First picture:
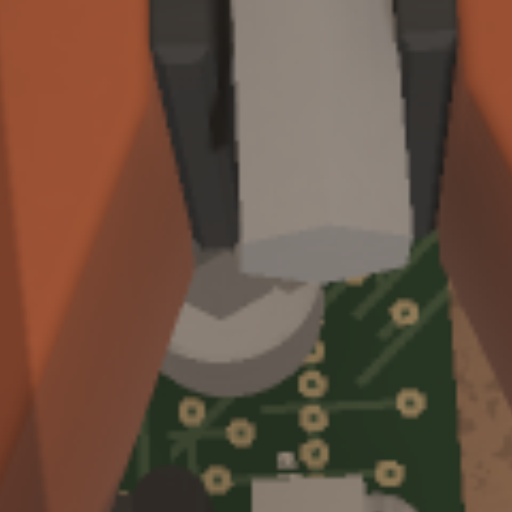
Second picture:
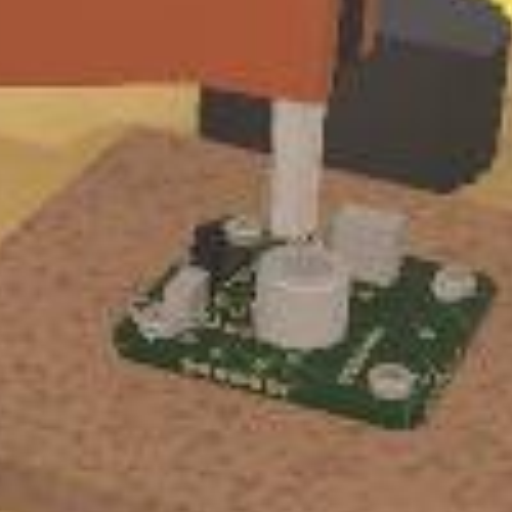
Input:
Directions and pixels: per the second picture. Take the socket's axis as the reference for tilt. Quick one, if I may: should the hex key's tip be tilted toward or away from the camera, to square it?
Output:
Toward

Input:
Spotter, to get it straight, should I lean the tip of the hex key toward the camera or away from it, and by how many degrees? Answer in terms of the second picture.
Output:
Toward the camera, 3°

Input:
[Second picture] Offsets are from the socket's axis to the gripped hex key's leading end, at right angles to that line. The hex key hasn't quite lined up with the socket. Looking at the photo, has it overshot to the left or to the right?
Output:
It has overshot to the left.

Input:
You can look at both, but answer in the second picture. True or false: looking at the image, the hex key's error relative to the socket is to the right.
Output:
False

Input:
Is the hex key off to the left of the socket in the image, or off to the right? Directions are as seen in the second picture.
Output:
It's off to the left.

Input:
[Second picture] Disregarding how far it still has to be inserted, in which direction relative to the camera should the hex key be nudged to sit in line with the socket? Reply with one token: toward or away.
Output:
away
